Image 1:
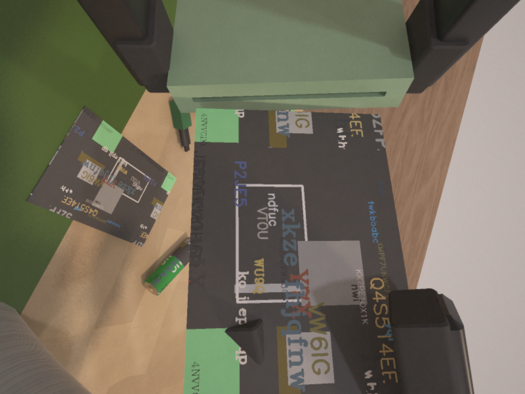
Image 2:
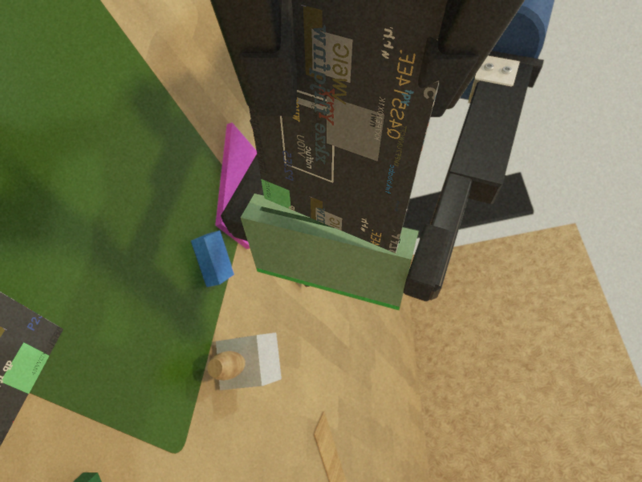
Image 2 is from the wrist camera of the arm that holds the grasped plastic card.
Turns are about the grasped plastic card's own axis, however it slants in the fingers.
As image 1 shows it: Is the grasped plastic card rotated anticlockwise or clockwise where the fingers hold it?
clockwise
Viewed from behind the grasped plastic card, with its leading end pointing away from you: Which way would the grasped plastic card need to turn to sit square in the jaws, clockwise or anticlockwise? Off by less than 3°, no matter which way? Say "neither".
anticlockwise
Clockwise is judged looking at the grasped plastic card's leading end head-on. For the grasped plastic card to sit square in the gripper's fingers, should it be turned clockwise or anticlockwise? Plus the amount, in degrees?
clockwise, 28°
